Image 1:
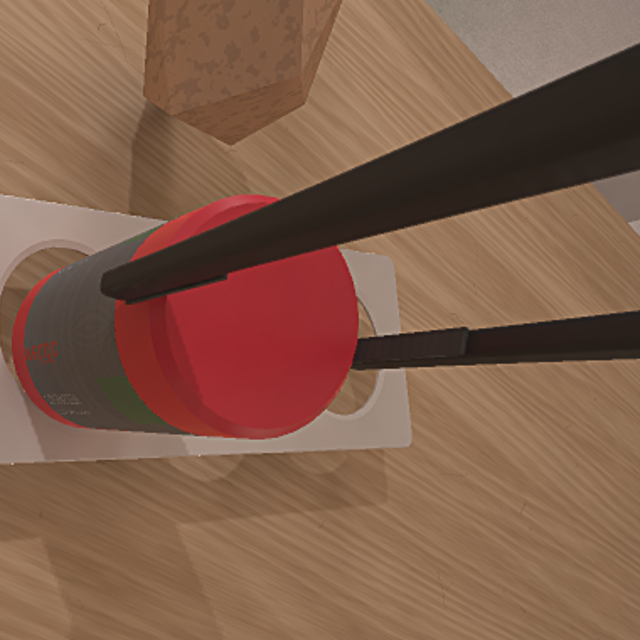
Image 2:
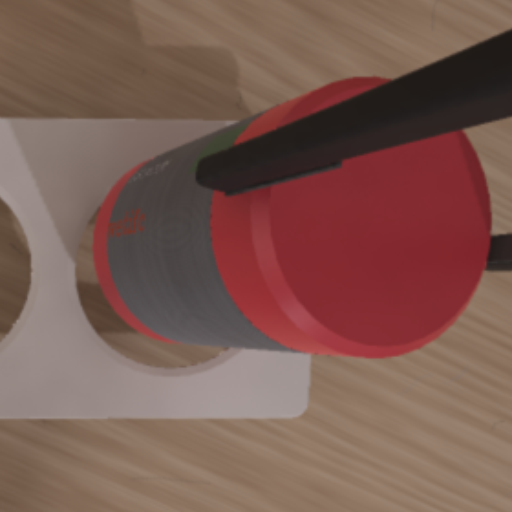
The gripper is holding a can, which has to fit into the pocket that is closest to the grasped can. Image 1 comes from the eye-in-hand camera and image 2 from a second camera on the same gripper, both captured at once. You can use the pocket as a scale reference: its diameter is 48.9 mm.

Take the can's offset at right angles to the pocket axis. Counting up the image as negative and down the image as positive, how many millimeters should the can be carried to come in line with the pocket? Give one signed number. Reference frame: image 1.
-5.4 mm

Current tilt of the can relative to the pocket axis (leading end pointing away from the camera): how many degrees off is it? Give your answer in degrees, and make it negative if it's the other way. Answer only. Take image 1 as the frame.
14

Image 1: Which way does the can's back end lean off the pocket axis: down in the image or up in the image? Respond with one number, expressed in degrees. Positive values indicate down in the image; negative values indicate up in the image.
2

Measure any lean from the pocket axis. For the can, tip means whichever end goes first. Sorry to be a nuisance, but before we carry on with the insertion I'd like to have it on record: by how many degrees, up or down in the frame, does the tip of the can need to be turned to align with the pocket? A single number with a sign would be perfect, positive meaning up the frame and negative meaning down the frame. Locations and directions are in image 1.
-2°

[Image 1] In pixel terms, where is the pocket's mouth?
(72, 330)

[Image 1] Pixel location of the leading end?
(85, 346)

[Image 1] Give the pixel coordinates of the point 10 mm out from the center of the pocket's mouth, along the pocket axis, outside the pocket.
(95, 323)

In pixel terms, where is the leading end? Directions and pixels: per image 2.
(178, 249)

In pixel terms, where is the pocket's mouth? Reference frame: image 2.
(173, 271)

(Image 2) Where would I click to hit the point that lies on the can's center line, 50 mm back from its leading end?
(298, 230)

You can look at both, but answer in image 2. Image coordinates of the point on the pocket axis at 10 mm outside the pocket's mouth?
(183, 273)

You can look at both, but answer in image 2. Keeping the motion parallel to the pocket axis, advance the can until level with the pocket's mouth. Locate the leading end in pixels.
(173, 248)

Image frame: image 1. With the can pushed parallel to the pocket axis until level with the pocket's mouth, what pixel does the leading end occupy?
(74, 349)
